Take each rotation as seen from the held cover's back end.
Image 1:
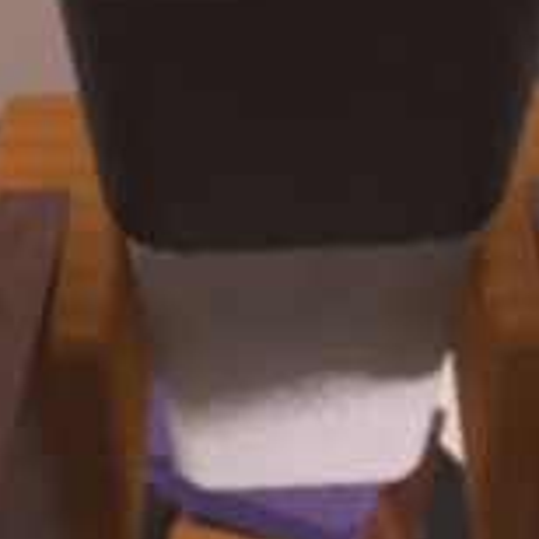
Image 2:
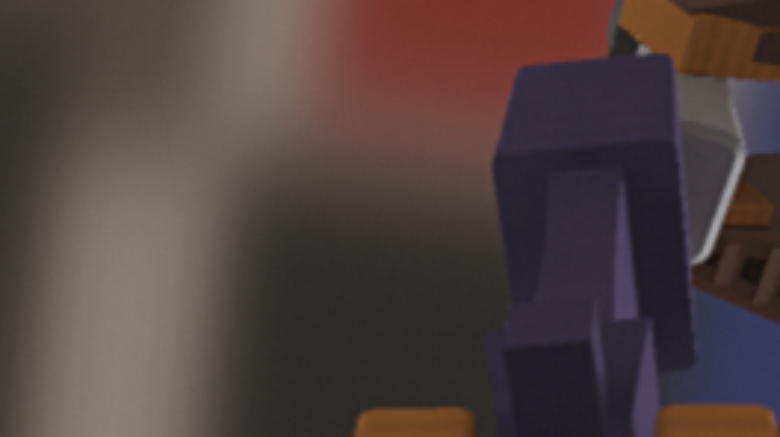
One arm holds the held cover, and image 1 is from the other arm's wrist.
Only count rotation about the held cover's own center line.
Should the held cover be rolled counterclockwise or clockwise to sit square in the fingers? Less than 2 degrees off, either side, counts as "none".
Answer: clockwise
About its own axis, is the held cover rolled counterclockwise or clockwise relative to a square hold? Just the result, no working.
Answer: counterclockwise
